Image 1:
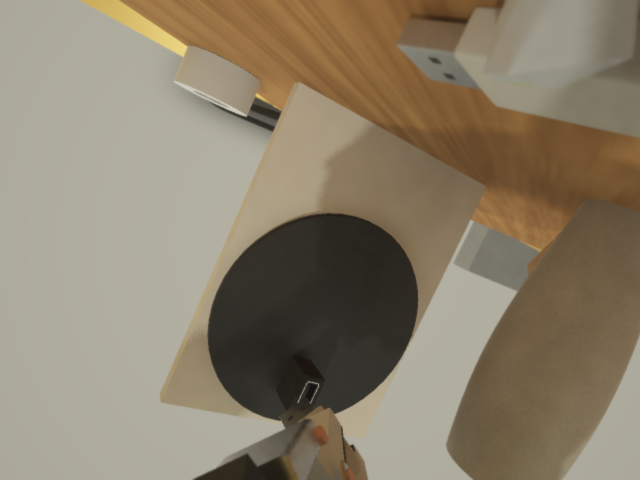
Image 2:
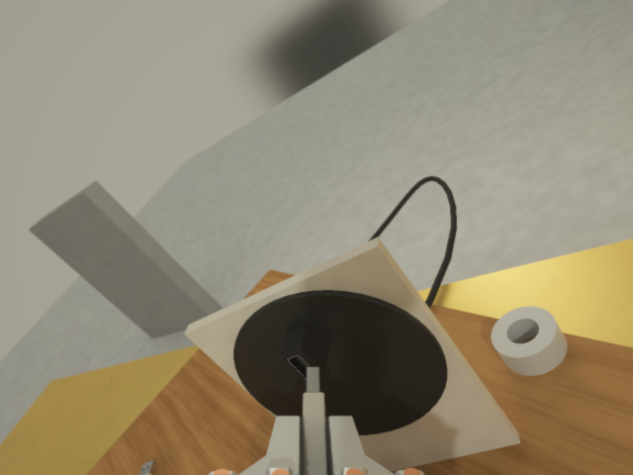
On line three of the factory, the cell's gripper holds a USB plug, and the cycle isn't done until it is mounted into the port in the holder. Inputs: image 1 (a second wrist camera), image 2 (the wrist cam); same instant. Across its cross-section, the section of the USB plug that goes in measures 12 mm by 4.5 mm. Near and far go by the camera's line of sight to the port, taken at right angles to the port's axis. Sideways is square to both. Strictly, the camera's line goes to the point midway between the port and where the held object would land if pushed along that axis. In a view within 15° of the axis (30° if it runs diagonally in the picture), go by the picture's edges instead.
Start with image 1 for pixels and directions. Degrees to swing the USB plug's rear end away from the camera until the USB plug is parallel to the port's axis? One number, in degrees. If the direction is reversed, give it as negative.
9
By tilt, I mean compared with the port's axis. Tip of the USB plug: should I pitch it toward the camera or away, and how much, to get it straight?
Toward, 9°
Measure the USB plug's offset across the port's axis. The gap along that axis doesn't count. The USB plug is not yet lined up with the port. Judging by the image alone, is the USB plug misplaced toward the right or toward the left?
Toward the left
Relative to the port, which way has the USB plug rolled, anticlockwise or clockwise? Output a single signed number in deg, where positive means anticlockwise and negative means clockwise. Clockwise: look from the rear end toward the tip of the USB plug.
-37
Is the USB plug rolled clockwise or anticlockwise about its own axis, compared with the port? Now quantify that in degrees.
37° clockwise
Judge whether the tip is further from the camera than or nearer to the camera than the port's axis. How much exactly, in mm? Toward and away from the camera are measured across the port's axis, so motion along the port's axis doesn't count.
4.7 mm nearer
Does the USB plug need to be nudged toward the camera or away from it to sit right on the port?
Away from it
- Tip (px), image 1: (295, 410)
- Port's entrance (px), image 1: (306, 397)
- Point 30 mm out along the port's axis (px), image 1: (337, 448)
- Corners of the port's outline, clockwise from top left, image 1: (307, 381), (318, 384), (305, 412), (294, 410)
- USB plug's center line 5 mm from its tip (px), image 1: (299, 417)
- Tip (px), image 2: (312, 377)
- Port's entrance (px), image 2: (302, 367)
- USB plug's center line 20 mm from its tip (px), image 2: (313, 428)
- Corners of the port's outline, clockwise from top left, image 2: (287, 359), (298, 355), (317, 375), (306, 378)
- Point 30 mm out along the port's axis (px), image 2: (288, 439)
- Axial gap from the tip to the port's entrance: 8.4 mm
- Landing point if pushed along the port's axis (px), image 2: (315, 359)
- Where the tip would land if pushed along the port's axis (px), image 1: (288, 397)
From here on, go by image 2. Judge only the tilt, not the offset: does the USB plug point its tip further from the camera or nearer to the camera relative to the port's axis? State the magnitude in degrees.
1° nearer
